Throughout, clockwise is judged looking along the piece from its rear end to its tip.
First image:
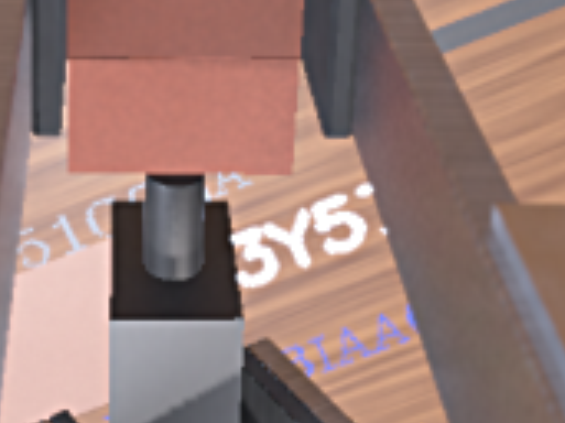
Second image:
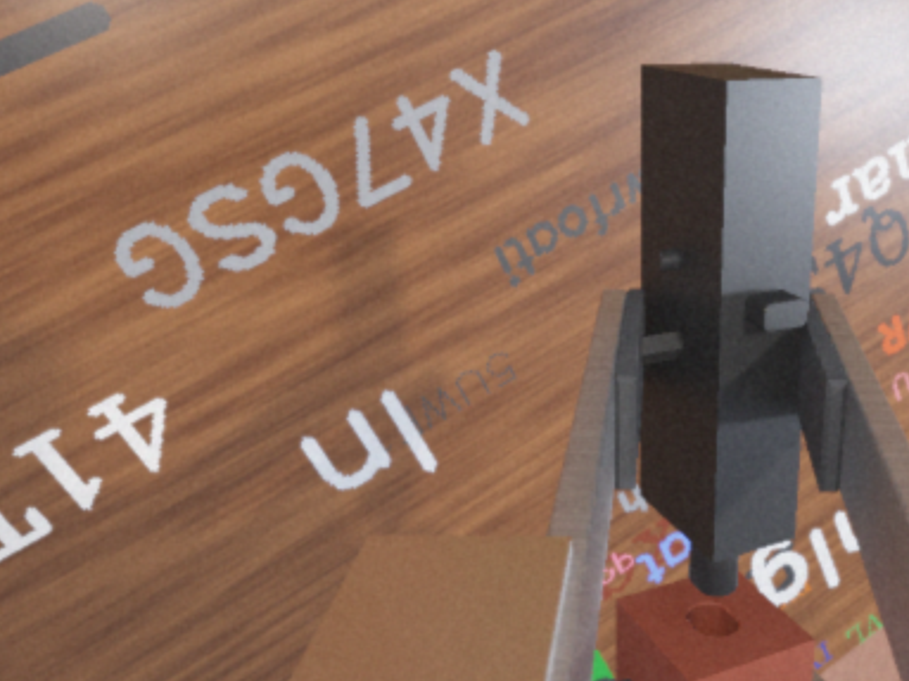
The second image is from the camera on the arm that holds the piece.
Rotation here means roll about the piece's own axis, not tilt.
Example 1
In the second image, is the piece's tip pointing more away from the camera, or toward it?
away
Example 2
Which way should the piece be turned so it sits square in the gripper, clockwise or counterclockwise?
clockwise
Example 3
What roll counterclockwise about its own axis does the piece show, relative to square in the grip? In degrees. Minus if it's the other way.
+28.8
